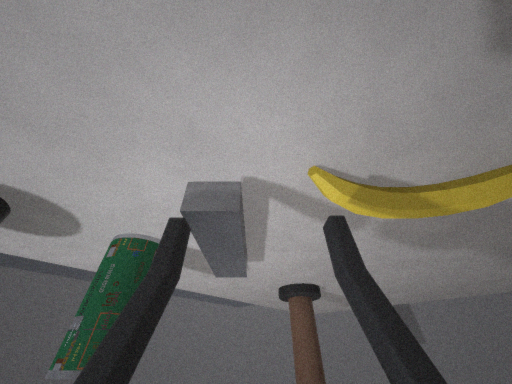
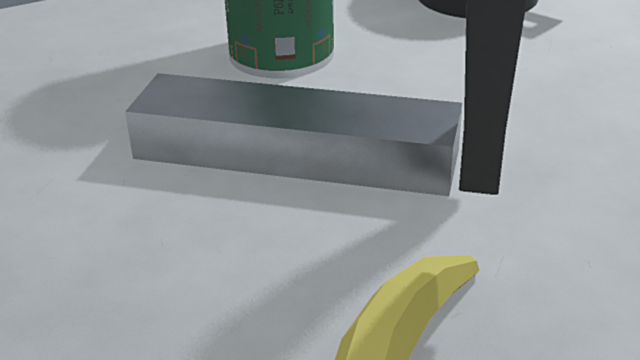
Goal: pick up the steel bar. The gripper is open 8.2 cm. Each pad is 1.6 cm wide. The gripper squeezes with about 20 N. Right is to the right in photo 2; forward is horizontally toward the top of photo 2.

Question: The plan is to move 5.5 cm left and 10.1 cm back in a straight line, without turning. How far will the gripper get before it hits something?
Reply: All the way
